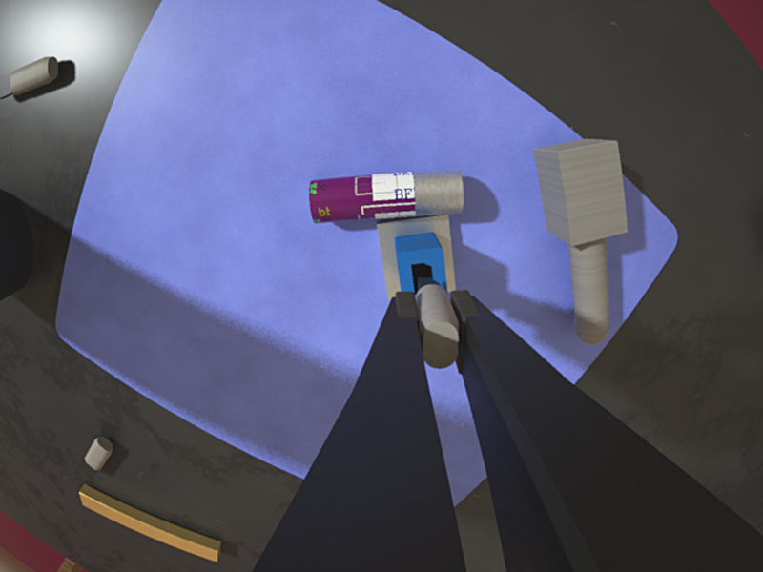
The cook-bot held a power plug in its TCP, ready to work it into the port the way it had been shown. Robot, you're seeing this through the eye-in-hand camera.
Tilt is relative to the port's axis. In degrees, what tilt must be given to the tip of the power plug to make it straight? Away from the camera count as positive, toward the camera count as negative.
-7°

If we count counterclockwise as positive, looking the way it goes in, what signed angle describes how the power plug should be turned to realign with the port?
7°

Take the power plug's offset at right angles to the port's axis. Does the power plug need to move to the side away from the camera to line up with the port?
No

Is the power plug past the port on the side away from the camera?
Yes

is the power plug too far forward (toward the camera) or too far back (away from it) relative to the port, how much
too far back, 3.4 mm
